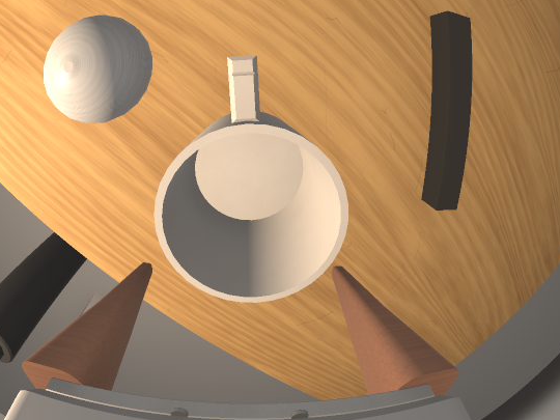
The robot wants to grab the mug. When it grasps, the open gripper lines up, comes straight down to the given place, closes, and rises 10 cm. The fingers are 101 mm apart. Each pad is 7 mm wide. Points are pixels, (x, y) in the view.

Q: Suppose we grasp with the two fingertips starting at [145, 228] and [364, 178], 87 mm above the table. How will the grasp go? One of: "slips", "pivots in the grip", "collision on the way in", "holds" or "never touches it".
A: holds
